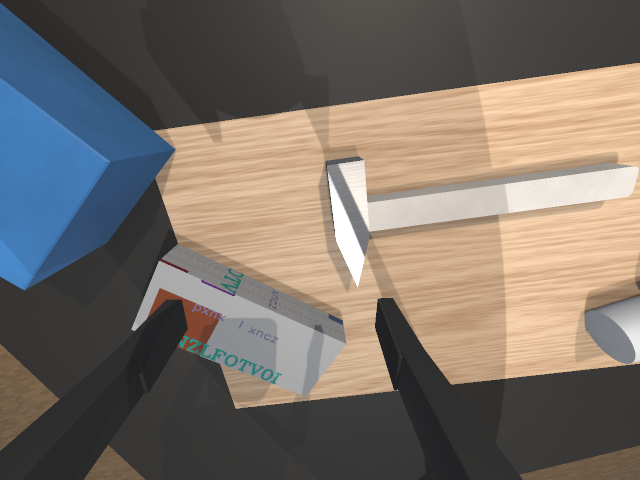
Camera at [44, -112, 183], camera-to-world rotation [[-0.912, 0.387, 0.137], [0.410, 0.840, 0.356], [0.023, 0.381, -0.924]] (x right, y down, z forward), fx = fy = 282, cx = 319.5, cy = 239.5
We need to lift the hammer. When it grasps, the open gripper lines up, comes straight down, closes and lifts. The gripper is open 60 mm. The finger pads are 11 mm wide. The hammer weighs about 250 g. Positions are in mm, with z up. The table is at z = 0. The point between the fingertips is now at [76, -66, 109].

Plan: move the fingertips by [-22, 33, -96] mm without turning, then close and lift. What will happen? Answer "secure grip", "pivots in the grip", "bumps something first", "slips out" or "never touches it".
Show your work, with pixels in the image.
Open fingertips: [304, 249] and [394, 249]
Their height above the table: 13 mm
Way in: clear.
The fingers overlap it by 8 mm from their tips.
Width at the pads: 17 mm
Once gripped, the pads press on it about 15° from head-on.
Weight: about 250 g
Center of mass: [365, 211], 27 mm horizontally from the middle of where it's gripped
The pads can hold that.
Answer: secure grip

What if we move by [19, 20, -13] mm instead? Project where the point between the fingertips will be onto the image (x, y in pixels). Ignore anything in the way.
[265, 348]
